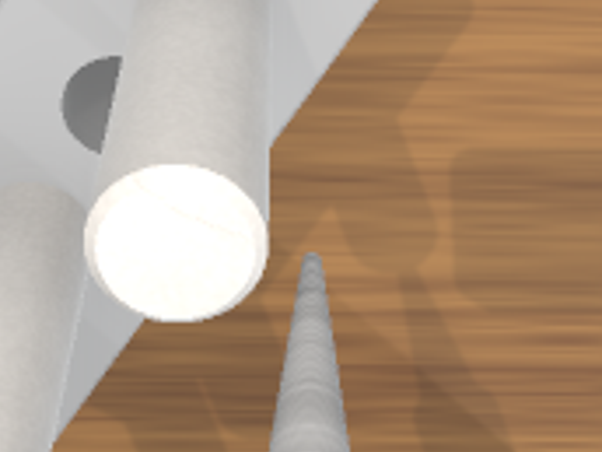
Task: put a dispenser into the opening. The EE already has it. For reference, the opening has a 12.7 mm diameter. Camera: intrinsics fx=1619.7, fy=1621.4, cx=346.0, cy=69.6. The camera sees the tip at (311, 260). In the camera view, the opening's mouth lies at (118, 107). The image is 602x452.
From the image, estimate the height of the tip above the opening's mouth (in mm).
9 mm
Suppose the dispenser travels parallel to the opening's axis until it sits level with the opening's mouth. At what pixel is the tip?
(310, 221)
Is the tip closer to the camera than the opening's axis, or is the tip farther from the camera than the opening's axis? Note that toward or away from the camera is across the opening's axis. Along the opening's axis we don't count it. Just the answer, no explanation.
farther
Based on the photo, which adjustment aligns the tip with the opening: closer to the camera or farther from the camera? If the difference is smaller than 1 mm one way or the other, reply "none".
closer
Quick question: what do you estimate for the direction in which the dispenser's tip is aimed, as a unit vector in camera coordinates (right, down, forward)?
[-0.01, -0.42, 0.91]
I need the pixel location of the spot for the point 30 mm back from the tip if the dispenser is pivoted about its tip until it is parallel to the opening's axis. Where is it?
(316, 426)
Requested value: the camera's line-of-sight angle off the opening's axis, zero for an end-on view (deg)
27 degrees
